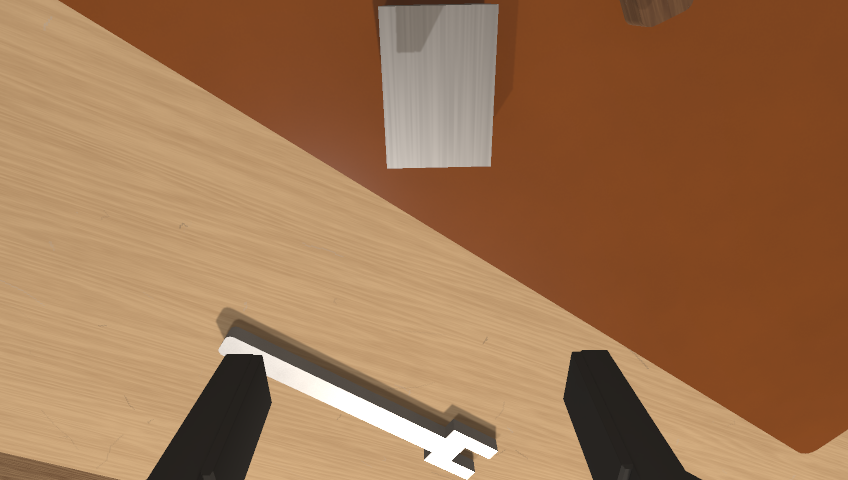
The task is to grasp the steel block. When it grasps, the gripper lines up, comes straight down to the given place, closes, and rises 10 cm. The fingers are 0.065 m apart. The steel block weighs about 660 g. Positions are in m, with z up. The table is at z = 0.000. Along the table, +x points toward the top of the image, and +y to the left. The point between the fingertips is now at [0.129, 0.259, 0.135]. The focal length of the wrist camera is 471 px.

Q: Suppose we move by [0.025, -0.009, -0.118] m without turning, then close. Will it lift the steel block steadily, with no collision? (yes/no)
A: yes
